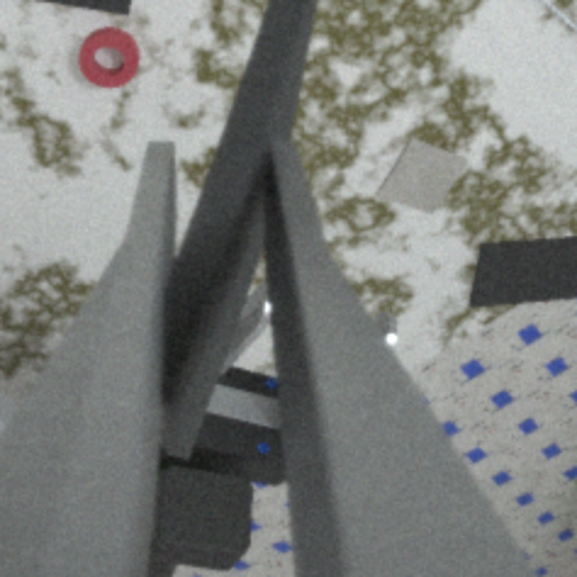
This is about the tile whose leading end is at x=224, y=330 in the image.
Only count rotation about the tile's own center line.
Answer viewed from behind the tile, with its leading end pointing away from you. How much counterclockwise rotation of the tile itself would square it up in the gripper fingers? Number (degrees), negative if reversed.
+18
